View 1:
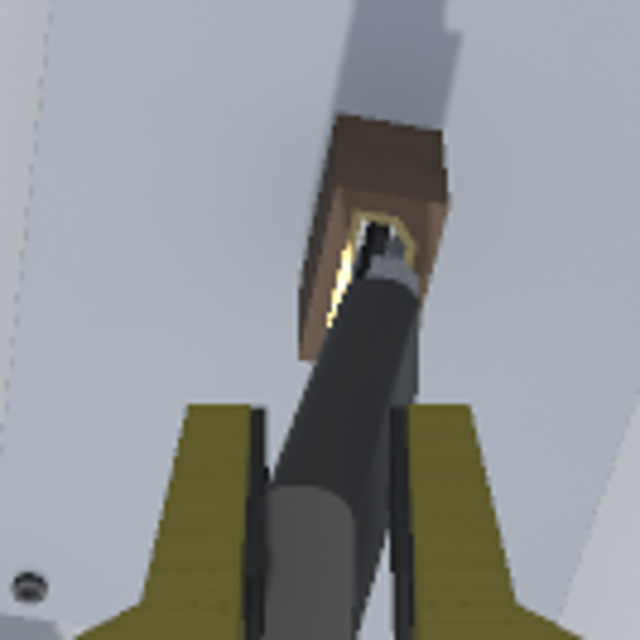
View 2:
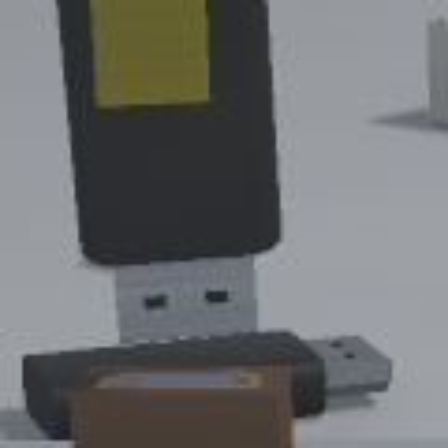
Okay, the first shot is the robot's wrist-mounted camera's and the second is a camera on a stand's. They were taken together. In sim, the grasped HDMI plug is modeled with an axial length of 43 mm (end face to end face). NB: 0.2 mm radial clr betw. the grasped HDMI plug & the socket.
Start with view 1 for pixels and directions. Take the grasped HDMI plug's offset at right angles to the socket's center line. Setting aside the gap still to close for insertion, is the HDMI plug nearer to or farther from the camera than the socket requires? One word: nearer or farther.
farther
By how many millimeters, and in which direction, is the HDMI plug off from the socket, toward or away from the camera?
1.2 mm away from the camera
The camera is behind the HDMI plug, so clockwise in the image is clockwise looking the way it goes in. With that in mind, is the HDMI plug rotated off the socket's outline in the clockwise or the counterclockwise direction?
It's rotated off in the counterclockwise direction.
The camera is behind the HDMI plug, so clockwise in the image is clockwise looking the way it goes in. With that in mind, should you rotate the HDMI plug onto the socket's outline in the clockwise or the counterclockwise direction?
Rotate it in the clockwise direction.
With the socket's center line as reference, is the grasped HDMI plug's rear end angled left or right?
left
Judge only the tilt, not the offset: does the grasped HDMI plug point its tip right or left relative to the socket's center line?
right
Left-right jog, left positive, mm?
2.2 mm
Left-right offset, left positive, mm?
-2.2 mm
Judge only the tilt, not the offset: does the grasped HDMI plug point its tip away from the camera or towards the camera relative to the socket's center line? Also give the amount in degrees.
2.4° away
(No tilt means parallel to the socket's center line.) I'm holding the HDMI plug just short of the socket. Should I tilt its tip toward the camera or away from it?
Toward the camera.
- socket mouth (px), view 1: (371, 285)
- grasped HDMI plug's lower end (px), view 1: (395, 318)
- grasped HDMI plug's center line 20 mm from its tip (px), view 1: (358, 429)
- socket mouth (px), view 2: (181, 379)
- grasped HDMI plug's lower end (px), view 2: (188, 329)
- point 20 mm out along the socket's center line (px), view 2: (170, 182)
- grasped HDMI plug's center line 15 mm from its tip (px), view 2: (177, 190)
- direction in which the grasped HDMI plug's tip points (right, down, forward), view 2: [0.03, 0.84, 0.54]
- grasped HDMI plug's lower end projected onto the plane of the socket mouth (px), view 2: (190, 373)
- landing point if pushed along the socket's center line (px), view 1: (394, 294)
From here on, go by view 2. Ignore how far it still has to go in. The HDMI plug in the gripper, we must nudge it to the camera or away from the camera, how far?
To the camera, 2.3 mm.
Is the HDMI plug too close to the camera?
No.
